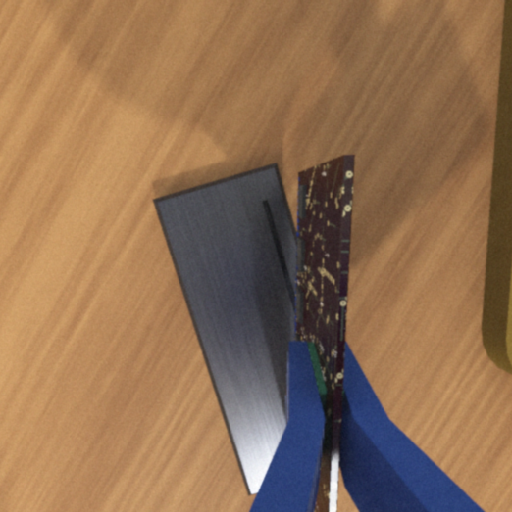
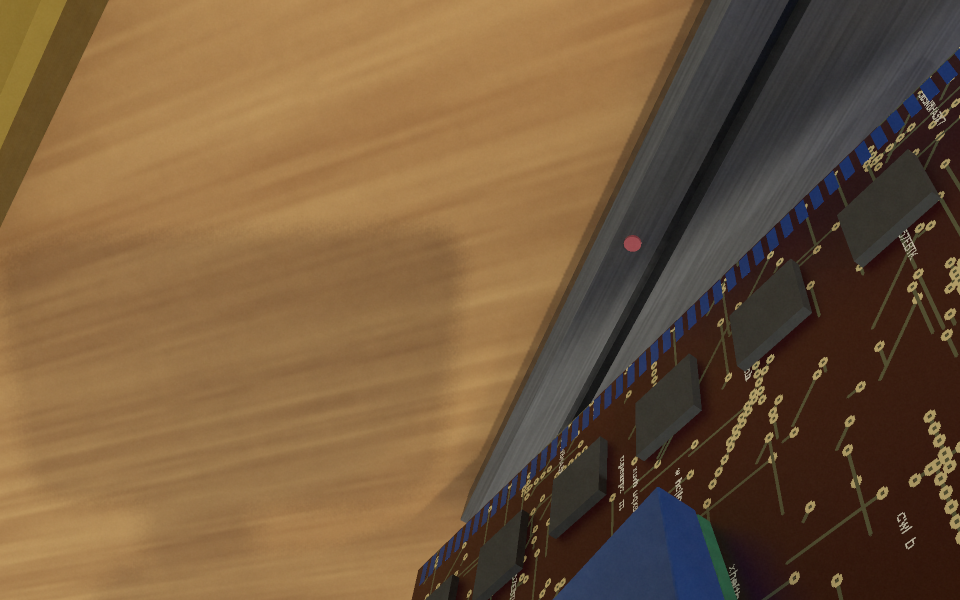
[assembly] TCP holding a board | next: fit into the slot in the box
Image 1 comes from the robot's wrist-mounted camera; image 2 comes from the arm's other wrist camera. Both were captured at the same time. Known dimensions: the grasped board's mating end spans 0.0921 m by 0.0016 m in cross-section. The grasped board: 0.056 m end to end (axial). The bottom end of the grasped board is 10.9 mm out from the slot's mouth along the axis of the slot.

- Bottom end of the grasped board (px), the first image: (297, 321)
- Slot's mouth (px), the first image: (302, 329)
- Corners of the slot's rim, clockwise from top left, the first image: (263, 206), (269, 205), (338, 443), (332, 444)
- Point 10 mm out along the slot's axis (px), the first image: (308, 337)
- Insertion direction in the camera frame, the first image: [-0.06, -0.10, 0.99]
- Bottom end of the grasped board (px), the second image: (648, 355)
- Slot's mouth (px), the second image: (662, 254)
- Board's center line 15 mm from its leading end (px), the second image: (650, 442)
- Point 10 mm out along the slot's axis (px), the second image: (655, 302)
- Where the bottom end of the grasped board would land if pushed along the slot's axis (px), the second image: (656, 301)
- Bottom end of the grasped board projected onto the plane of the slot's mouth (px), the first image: (291, 313)

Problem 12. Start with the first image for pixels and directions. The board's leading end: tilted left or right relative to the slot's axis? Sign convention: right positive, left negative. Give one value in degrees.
3

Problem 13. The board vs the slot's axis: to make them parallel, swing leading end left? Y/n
Yes

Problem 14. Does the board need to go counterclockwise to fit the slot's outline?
Yes

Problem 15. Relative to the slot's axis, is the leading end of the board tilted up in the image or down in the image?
Up

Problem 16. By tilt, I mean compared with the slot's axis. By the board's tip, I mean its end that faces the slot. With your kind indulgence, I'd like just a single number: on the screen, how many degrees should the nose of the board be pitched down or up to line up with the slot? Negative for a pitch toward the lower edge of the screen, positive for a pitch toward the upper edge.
-5°

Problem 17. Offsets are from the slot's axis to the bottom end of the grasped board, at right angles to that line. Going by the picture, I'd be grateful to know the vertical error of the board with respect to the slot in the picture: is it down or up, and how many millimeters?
Up, 5.5 mm

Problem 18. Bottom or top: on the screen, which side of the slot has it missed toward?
top
